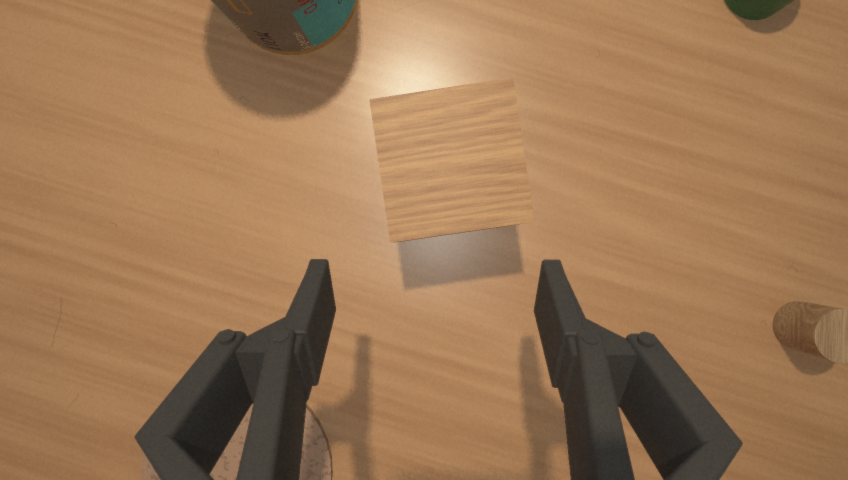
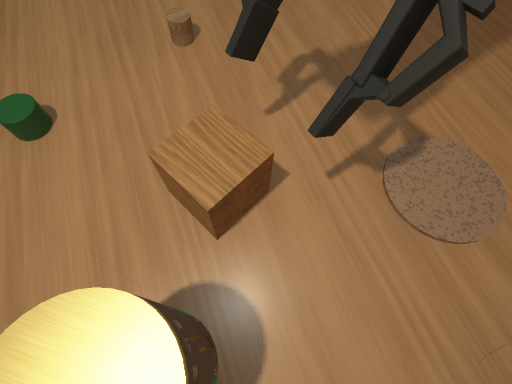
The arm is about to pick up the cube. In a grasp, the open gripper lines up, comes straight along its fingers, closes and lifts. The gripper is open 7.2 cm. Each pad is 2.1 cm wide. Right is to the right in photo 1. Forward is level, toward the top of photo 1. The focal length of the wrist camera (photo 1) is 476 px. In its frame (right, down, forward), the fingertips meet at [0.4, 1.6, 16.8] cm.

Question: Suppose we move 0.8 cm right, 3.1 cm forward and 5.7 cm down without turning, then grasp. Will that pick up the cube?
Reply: Yes

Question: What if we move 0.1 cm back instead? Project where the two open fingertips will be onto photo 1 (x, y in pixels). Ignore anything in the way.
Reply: [332, 289] and [537, 289]

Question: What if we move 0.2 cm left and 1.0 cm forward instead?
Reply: [326, 255] and [531, 256]

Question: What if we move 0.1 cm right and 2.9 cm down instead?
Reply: [351, 278] and [525, 279]

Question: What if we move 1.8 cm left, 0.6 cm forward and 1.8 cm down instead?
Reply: [297, 264] and [481, 265]

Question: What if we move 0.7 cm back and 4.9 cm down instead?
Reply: [355, 291] and [513, 291]

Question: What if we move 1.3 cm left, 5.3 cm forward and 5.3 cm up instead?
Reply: [233, 88] and [531, 86]

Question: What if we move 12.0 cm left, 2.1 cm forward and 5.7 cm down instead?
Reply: [108, 230] and [258, 230]

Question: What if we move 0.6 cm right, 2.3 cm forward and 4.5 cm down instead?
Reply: [366, 223] and [528, 223]
